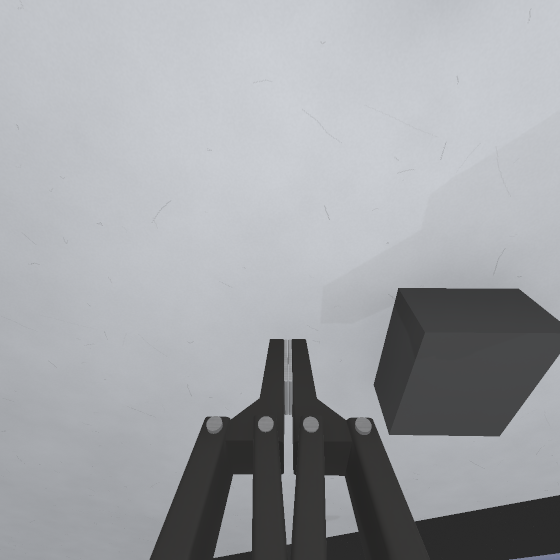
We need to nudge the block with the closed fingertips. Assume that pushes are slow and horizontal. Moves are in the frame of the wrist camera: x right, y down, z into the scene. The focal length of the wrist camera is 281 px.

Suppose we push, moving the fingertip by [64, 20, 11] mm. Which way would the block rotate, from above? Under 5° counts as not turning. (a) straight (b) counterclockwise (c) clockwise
b

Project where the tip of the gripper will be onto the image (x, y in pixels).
[423, 393]
